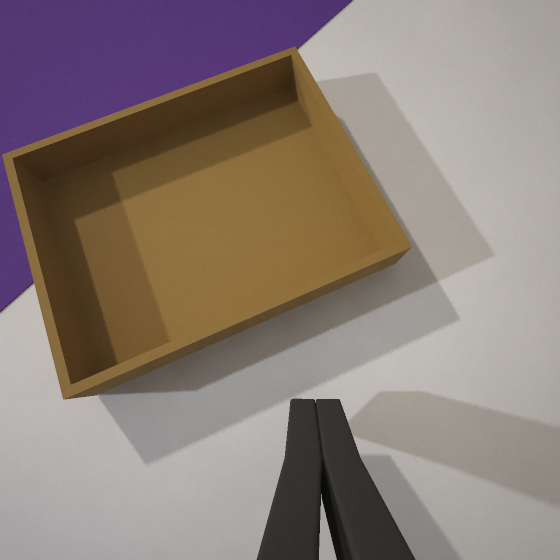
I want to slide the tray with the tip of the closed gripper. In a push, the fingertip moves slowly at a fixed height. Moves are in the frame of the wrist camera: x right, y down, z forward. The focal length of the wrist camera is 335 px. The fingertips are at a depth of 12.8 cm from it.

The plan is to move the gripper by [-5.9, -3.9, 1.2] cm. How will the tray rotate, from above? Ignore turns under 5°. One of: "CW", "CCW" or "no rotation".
CW

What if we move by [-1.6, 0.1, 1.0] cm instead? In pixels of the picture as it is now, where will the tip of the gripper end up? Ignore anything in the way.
[273, 412]

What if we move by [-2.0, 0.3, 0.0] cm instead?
[262, 425]

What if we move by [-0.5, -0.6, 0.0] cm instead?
[301, 403]

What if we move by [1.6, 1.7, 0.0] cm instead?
[357, 462]
